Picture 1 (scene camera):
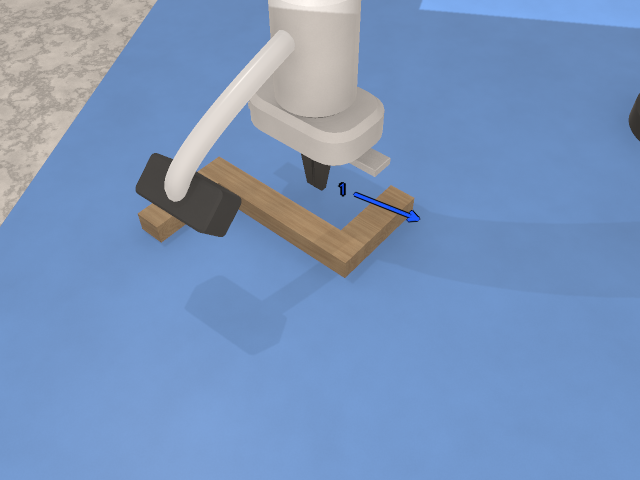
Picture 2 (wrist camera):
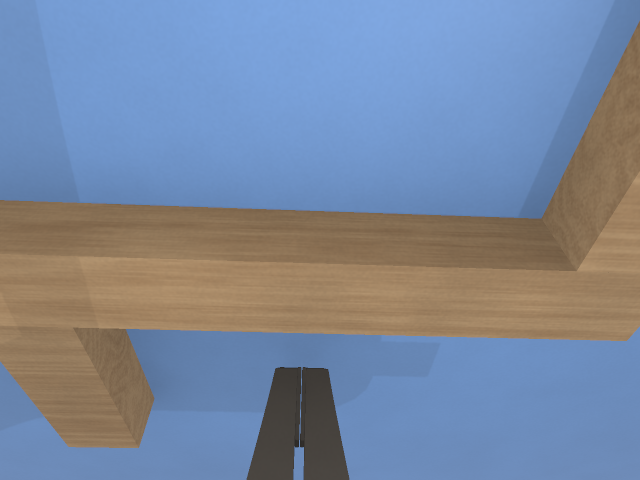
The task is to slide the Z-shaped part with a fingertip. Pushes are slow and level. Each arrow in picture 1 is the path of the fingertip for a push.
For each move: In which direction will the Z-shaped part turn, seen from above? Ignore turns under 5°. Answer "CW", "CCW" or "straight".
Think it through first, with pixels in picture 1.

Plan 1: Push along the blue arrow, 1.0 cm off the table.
Center of mass: (278, 213)
Path: (355, 194) to (417, 218)
Looking along the push, its line passes 4.3 cm left of the center of mass.
Pushing on the left turns it clockwise.
Answer: CW
